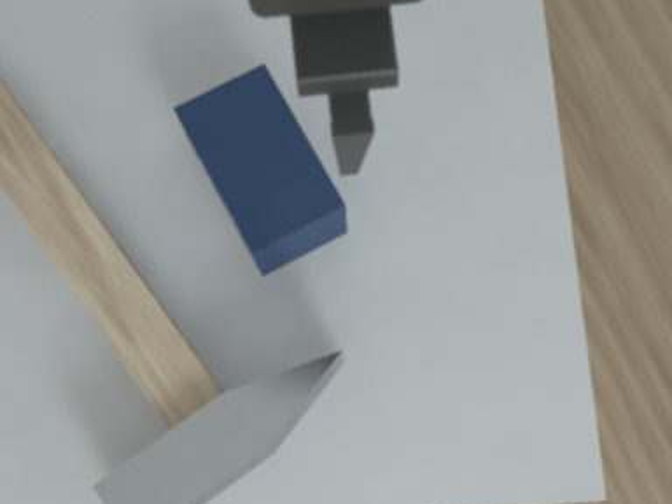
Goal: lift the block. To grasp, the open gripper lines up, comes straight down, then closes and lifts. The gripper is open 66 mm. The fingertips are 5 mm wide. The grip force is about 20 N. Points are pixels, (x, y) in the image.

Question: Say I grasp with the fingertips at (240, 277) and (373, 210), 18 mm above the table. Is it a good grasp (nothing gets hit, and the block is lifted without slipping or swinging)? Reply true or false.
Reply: false
